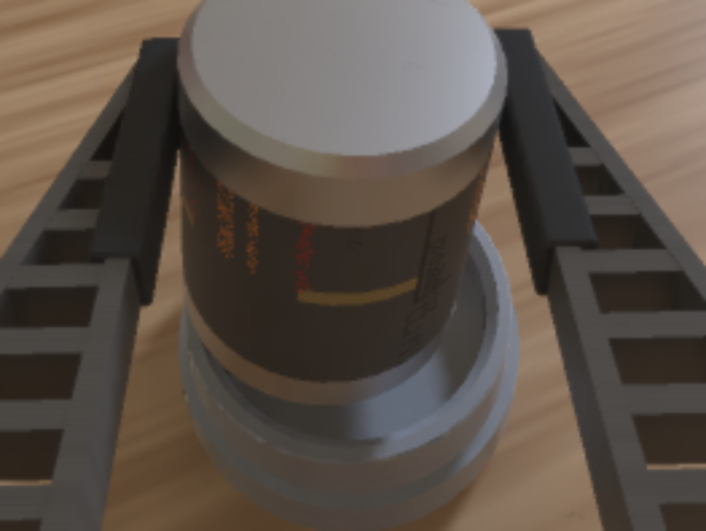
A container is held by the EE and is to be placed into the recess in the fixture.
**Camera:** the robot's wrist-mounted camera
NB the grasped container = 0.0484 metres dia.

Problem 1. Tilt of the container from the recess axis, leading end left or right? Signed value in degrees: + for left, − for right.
6

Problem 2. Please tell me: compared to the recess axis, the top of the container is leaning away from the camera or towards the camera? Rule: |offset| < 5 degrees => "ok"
ok
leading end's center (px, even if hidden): (319, 274)
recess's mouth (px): (347, 288)
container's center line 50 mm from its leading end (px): (341, 65)
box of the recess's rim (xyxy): [208, 178, 486, 433]
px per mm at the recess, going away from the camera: 5.0
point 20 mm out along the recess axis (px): (345, 216)
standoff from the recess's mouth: 4.9 mm
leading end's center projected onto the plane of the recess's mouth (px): (320, 291)
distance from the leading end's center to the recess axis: 4.9 mm
